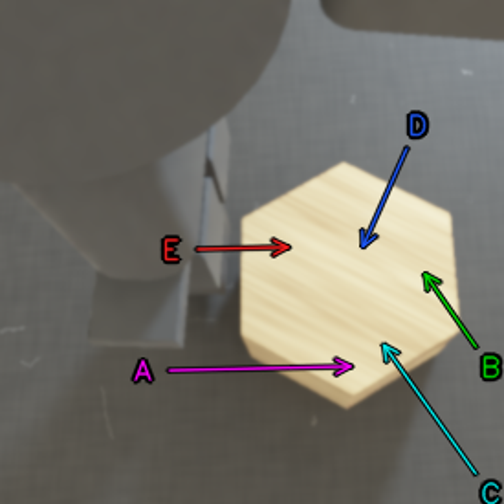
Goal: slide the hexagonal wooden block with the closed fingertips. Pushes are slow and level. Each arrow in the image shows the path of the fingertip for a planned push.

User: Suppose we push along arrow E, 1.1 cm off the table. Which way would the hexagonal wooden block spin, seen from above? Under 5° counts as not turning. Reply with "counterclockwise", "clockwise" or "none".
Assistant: clockwise

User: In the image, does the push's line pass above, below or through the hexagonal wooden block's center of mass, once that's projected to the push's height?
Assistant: Above it

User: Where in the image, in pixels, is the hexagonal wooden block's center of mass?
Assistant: (345, 289)
